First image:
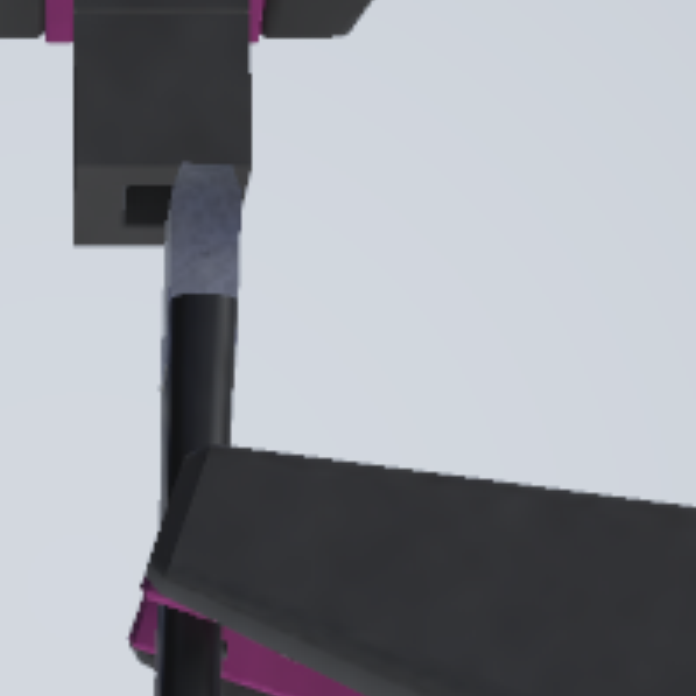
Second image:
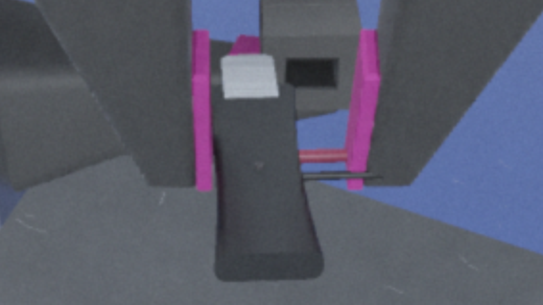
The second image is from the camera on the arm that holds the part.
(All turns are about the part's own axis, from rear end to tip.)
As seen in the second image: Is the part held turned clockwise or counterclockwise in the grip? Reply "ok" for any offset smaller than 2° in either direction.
ok
